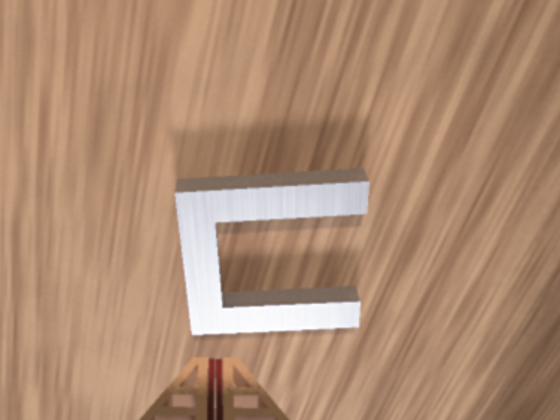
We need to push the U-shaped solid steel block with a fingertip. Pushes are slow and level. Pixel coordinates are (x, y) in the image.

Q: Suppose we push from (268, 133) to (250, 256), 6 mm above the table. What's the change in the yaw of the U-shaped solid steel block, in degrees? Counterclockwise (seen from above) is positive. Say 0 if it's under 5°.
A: 0
